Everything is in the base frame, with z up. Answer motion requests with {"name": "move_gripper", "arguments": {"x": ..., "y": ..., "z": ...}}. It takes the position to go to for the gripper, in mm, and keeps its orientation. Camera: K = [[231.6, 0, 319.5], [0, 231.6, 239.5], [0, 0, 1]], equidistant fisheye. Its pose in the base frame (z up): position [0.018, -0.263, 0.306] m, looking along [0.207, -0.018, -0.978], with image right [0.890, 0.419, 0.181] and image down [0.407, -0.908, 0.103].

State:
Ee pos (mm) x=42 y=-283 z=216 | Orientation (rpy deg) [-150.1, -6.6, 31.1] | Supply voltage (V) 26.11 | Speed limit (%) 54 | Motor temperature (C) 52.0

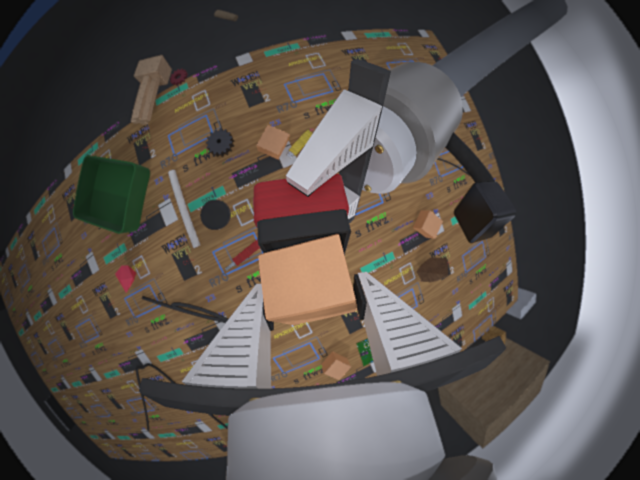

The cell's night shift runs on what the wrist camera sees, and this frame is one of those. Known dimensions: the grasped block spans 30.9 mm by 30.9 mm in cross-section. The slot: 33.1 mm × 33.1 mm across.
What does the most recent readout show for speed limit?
54%
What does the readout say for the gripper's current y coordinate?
-283 mm
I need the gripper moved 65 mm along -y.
{"name": "move_gripper", "arguments": {"x": 42, "y": -348, "z": 216}}
